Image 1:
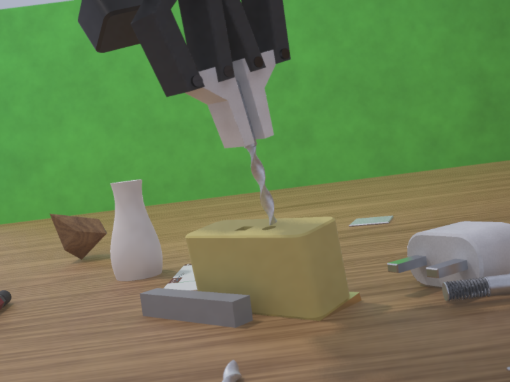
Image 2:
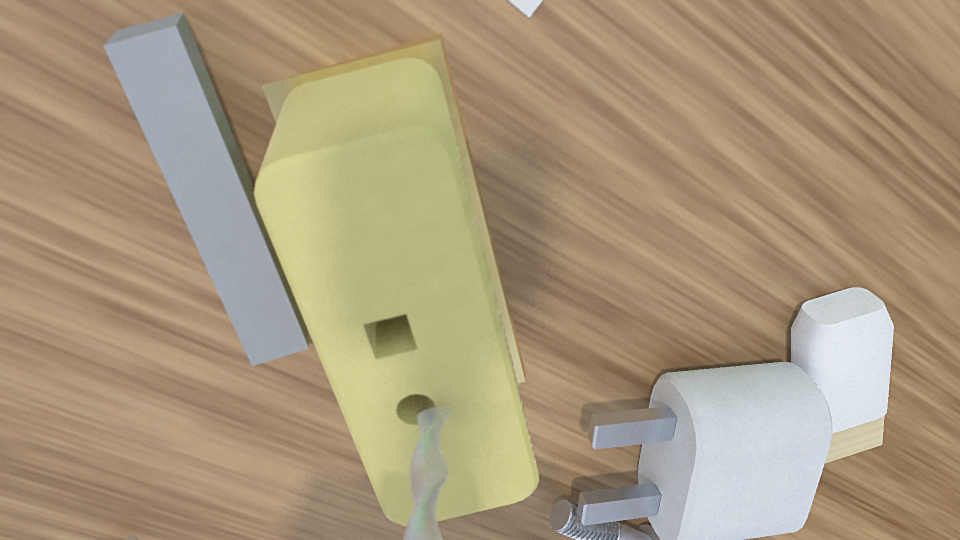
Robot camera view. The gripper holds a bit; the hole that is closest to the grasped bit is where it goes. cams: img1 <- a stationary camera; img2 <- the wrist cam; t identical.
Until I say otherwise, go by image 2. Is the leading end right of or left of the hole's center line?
Right
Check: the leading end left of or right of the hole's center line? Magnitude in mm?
3 mm right
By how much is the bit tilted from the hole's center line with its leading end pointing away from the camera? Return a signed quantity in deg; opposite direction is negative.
0
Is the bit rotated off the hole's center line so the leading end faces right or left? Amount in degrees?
6° right
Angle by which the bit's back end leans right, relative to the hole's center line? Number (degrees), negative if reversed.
-6
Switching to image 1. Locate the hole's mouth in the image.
x=269, y=227
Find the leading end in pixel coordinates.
x=273, y=223
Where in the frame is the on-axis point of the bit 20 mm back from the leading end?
x=260, y=180
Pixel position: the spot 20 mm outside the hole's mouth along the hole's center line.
x=259, y=183
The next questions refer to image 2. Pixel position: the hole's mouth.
x=415, y=409
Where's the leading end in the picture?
x=433, y=413
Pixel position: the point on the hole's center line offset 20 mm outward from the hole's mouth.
x=420, y=502
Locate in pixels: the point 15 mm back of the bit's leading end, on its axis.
x=428, y=483
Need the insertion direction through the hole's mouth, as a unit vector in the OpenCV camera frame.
[-0.10, -0.49, 0.86]
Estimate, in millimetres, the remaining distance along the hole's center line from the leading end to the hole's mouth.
1 mm
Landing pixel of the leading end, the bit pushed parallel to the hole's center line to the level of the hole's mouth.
x=433, y=408
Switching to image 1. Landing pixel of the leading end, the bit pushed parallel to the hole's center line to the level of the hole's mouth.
x=273, y=226
